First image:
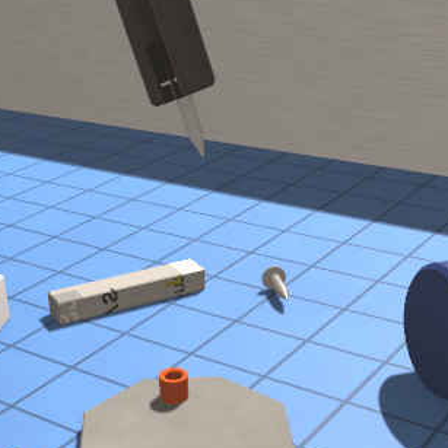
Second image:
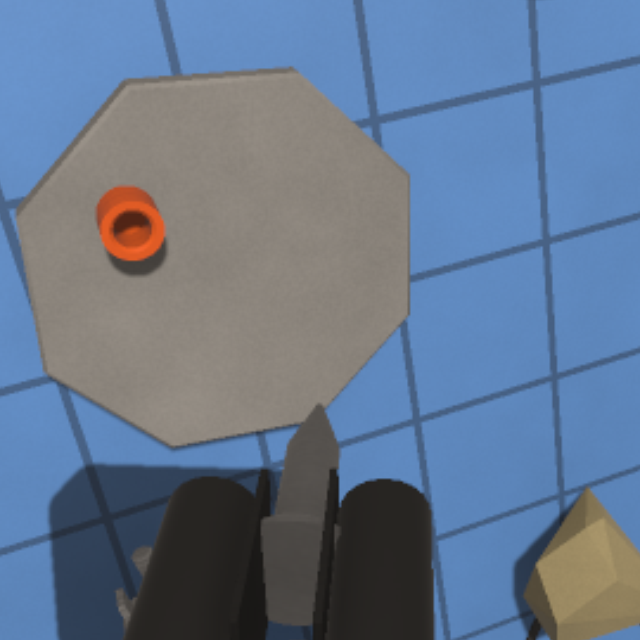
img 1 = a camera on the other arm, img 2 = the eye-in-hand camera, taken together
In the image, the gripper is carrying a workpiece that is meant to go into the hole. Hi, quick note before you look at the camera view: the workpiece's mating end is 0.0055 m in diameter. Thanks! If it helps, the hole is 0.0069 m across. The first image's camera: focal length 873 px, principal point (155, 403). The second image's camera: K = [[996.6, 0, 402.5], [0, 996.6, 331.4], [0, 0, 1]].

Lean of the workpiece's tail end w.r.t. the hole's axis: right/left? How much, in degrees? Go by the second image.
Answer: Left, 21°
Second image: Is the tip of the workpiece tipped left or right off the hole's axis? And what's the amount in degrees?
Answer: Right, 21°
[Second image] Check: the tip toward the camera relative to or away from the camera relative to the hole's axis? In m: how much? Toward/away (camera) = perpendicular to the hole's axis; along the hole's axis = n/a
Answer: Toward, 0.0039 m
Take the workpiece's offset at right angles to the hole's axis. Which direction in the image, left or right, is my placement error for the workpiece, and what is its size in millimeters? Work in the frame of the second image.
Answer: Right, 12.6 mm
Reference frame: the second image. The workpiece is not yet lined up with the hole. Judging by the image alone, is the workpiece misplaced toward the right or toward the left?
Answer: Toward the right
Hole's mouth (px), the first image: (173, 374)
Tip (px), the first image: (203, 156)
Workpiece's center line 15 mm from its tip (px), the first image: (188, 111)
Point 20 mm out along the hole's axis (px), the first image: (171, 328)
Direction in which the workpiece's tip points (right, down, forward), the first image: [0.34, 0.89, 0.31]
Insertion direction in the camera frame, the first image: [0.05, 0.85, 0.53]
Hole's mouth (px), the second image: (133, 231)
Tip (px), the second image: (319, 406)
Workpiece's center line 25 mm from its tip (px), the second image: (296, 565)
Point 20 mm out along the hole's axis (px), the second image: (147, 270)
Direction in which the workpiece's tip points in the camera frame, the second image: [0.01, -0.49, 0.87]
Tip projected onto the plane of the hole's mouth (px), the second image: (189, 184)
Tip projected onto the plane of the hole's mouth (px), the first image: (207, 376)
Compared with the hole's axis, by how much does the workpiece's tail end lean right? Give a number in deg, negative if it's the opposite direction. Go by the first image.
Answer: -17
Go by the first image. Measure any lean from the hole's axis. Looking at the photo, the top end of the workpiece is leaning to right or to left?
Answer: left
